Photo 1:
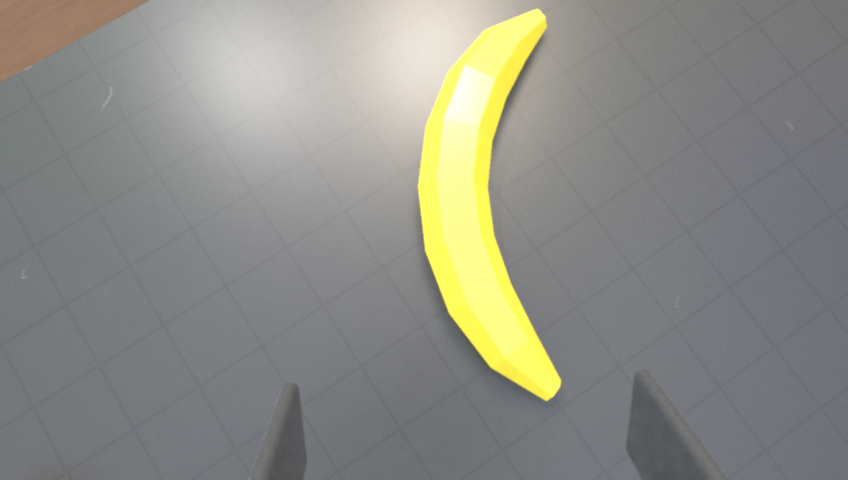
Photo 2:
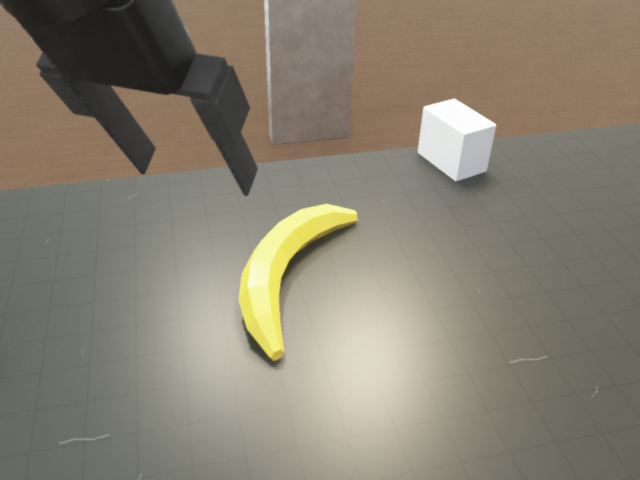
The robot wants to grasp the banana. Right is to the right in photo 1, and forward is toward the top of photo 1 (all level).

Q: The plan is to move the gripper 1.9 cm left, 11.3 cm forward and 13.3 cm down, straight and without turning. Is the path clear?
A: No.

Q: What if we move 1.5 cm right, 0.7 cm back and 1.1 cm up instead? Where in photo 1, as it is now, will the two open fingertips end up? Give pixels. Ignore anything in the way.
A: (373, 472) and (734, 458)

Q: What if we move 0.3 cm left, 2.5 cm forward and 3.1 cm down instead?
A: (319, 310) and (569, 301)
